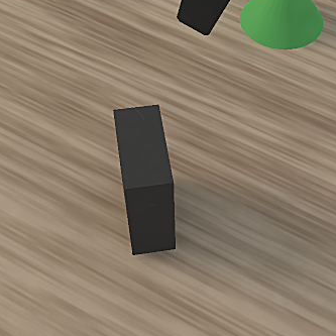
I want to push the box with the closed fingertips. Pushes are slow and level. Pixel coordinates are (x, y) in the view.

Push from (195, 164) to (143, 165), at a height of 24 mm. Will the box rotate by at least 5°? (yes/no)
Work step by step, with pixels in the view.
In the view, it goes mostly left.
The center of mass is at (145, 181). Projected to the push's height, it's at (146, 193).
The push's line passes above the center of mass.
Pushing left, above the center of mass, turns it counterclockwise.
Answer: yes
